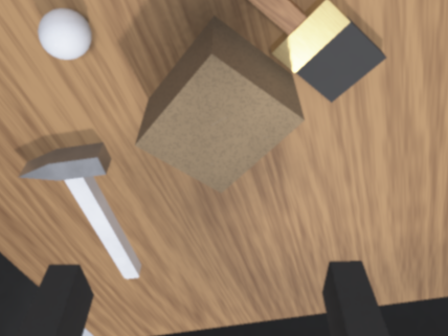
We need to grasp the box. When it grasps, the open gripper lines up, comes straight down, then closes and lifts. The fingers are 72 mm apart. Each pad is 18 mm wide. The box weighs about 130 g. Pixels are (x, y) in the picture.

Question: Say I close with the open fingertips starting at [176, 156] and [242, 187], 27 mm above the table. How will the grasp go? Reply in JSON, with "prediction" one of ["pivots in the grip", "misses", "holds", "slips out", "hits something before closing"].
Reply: {"prediction": "misses"}
